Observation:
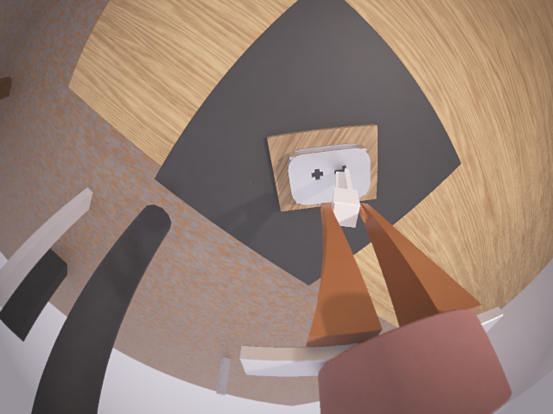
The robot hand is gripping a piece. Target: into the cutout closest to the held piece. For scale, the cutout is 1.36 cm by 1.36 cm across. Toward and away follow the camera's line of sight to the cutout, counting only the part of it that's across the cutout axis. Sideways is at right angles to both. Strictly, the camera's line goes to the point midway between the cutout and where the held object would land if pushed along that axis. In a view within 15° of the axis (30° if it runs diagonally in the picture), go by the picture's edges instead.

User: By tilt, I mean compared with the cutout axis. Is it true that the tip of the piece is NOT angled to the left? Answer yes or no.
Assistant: yes
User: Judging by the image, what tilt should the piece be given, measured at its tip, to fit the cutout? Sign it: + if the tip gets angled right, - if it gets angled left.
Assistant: -8.3°
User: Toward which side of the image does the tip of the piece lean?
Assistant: Right
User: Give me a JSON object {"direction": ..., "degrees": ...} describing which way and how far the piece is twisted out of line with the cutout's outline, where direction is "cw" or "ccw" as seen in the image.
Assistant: {"direction": "cw", "degrees": 9.6}
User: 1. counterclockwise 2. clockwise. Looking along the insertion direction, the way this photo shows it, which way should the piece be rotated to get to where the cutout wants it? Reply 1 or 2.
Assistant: 1
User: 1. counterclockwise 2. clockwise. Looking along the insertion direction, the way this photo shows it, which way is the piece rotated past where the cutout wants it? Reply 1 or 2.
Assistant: 2
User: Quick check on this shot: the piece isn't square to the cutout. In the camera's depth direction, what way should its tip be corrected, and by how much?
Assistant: Toward the camera, 9.8°
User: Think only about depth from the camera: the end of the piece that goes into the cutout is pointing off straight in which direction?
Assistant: Away from the camera
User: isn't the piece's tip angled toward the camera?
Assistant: no
